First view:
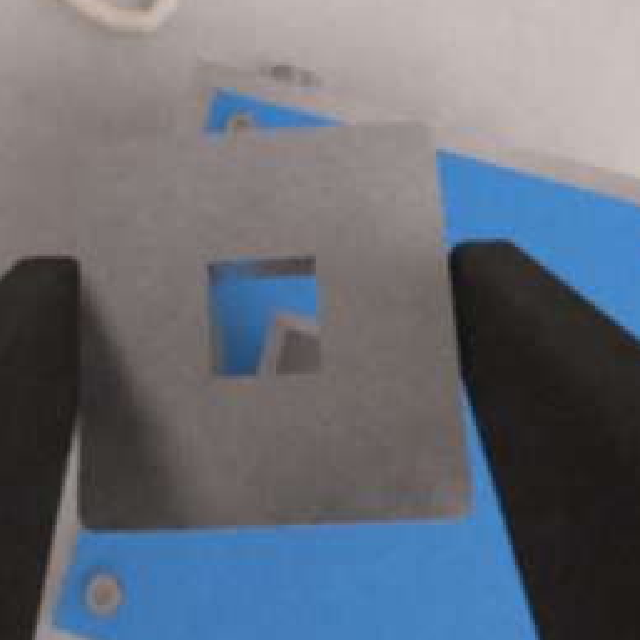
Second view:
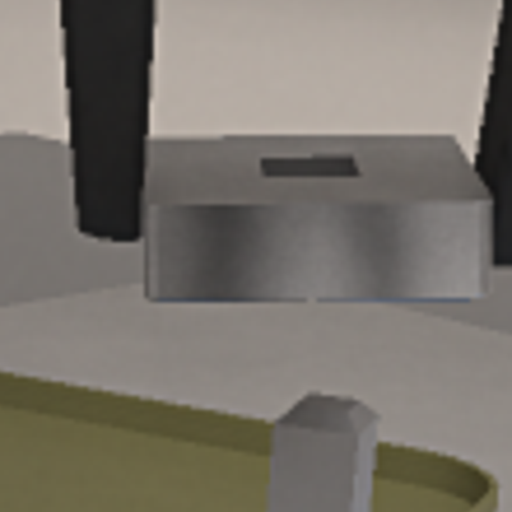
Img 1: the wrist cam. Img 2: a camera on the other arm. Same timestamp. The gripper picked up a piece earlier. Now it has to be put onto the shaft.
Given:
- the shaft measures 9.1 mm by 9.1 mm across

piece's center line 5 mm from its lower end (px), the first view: (268, 324)

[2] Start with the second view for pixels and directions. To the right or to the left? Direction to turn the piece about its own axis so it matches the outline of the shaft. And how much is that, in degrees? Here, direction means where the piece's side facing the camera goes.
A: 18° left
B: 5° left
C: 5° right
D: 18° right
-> A
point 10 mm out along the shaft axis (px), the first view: (306, 343)

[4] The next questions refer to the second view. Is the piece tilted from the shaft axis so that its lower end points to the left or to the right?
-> right

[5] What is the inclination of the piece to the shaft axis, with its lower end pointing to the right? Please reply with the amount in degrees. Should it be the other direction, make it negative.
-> 5
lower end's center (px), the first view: (273, 331)
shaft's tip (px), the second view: (328, 402)
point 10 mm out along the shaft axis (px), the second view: (336, 309)
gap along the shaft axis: 15.1 mm
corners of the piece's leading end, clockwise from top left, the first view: (100, 166), (431, 145), (471, 521), (99, 535)

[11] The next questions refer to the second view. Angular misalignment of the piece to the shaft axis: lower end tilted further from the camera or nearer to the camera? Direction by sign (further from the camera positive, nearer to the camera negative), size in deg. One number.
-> 3

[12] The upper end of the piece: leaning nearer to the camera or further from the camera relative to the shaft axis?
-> nearer
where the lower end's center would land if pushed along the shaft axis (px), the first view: (273, 359)
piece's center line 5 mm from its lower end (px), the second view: (309, 211)
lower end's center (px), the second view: (309, 258)
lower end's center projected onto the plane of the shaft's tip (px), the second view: (297, 399)
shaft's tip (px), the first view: (305, 360)
